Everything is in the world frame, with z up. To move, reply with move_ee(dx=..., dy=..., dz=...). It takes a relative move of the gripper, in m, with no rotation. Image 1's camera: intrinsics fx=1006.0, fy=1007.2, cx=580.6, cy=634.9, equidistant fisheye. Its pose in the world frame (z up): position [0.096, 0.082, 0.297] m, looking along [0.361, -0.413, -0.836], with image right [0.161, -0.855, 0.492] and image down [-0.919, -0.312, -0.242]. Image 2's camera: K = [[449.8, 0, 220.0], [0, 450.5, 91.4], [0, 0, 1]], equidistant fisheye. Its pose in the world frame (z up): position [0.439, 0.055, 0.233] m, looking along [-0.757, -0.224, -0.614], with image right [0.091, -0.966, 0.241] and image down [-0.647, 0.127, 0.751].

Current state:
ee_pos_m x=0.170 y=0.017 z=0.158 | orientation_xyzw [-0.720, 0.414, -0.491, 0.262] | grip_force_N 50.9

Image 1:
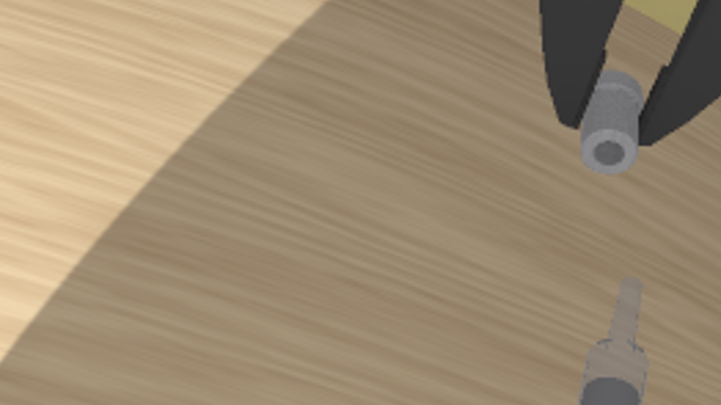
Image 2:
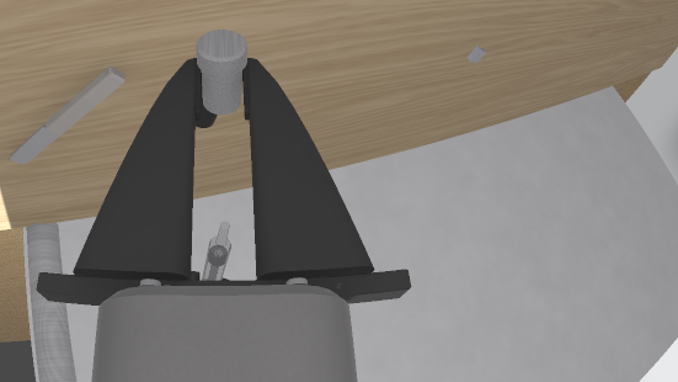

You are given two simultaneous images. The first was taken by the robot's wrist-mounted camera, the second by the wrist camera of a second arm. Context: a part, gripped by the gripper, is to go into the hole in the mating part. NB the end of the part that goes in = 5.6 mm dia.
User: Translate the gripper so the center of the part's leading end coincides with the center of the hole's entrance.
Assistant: move_ee(dx=0.065, dy=0.001, dz=-0.025)

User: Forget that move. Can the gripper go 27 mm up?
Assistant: move_ee(dx=0.000, dy=0.000, dz=0.027)
